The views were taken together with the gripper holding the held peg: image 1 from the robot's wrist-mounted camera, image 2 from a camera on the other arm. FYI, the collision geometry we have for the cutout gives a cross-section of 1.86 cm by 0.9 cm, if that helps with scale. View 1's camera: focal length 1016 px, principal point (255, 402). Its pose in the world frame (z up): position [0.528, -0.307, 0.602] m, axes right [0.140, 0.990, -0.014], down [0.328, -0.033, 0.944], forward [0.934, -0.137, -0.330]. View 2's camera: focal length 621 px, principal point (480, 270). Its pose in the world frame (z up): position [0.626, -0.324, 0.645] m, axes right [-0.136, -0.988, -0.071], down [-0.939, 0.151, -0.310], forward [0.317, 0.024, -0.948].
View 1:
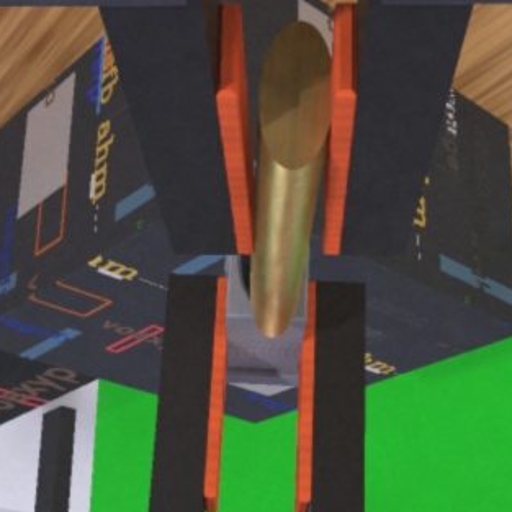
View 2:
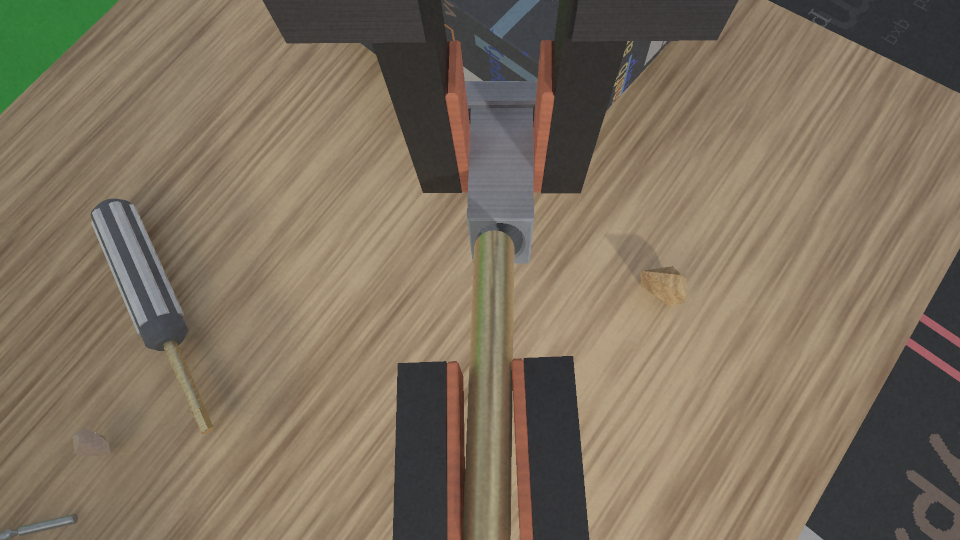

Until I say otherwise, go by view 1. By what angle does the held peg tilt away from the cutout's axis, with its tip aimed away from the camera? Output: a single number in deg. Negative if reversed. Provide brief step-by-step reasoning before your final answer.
If it were straight, the held peg would be seen about 23° from end-on
It's seen about 22° from end-on
Its tail end leans 23 - 22 = 1° towards the camera, so its tip points away from the camera
=> 1

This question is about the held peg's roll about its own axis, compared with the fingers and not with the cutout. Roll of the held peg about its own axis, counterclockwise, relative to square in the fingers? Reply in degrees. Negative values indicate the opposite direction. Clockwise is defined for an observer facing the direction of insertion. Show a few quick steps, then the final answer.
Across its tip, its midline runs from (250, 281) to (300, 285)
Square in the fingers, that would run from (250, 283) to (300, 284)
So it's rolled about 3° clockwise
=> -3

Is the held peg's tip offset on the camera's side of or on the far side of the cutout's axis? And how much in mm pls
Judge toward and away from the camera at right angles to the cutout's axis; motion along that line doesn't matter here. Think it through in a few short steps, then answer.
View 1: tip at (275, 283), cutout at (269, 251)
View 2: tip at (494, 250), cutout at (500, 243)
Let g be the gap along the axis, d the offset away from view 1's camera, and s the offset to the right in view 1
s ≈ 1.4 mm
In view 1 it looks -4.7 mm out along the axis: 0.42 g + 0.91 d - 0.01 s = -4.7
In view 2 it looks 1.2 mm out along the axis: 0.92 g + 0.4 d - 0.01 s = 1.2
Solving: g = 4.5 mm, d = -7.2 mm
=> camera's side, 7.2 mm
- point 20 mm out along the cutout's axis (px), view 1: (273, 191)
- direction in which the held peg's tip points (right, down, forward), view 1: [-0.02, 0.26, 0.97]
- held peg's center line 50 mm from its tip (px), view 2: (486, 535)
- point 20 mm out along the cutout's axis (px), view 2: (499, 339)
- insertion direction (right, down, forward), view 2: [0.02, -0.93, 0.36]
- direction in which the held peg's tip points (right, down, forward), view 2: [0.03, -0.92, 0.38]
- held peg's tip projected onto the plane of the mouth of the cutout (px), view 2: (494, 228)
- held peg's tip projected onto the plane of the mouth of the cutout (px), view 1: (274, 294)
